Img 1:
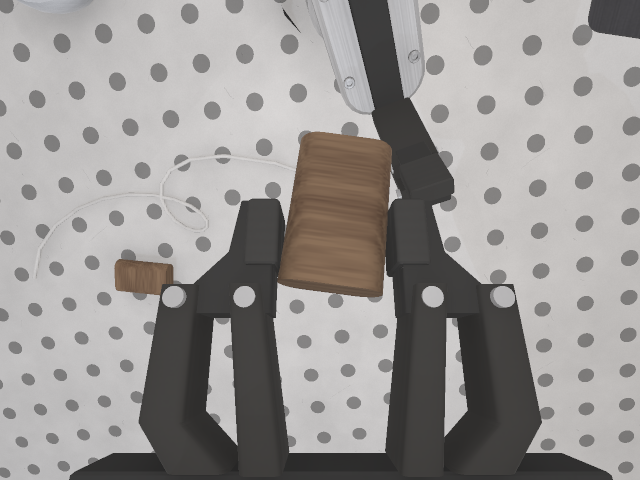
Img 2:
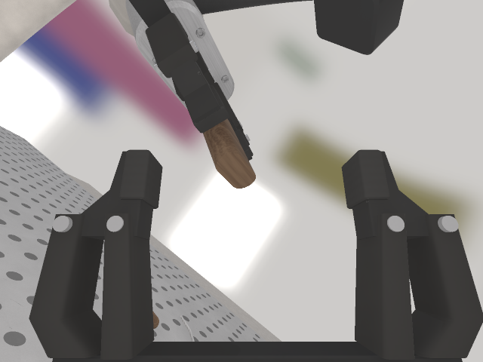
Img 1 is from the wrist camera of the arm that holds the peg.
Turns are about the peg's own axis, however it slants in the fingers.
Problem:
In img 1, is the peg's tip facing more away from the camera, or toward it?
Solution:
Away
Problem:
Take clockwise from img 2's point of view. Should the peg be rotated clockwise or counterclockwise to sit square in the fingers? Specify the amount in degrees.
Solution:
3° clockwise
